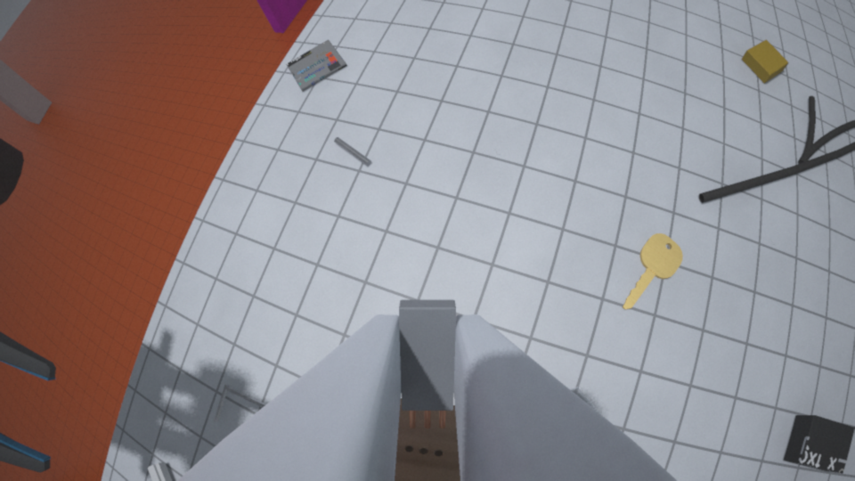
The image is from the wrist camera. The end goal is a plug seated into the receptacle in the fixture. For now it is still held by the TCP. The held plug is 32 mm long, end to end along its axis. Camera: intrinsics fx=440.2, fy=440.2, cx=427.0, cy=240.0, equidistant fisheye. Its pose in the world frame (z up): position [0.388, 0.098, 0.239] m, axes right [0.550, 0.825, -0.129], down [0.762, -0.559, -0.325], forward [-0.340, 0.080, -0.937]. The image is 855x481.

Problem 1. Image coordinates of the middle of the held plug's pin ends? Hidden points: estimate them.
x=427, y=427

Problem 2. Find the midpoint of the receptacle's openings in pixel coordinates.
x=423, y=450

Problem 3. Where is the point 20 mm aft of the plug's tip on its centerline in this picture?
x=427, y=355

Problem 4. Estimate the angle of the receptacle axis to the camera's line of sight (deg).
40.6

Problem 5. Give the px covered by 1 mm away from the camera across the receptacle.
3.1

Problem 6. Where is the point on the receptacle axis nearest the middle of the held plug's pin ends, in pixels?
x=423, y=442

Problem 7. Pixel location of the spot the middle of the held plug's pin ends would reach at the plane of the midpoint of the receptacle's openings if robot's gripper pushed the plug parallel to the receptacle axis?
x=427, y=435

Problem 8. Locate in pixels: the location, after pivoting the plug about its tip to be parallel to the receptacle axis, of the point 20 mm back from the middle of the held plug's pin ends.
x=428, y=361

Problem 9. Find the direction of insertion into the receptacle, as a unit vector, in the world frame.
[0.57, -0.50, -0.65]

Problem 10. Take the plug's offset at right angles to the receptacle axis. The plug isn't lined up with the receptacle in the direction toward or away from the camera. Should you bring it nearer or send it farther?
Nearer

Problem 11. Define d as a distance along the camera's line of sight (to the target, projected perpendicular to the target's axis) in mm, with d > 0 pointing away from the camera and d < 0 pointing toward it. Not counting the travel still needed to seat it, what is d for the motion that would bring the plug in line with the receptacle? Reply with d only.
-5

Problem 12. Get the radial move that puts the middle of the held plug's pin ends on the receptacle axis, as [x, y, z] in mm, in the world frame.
[2.6, -2.1, 3.9]

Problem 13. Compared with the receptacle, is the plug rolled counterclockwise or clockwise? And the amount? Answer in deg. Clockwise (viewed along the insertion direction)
10.4° counterclockwise

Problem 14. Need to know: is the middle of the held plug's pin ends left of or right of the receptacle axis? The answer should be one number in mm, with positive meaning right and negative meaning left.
1

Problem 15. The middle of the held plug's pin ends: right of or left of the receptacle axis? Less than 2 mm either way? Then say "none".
none

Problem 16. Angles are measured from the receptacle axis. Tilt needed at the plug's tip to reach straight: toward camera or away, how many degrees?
Away, 6.9°

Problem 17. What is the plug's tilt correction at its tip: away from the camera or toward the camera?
The tip needs 6.9° away from the camera.

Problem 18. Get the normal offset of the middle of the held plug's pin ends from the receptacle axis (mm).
5
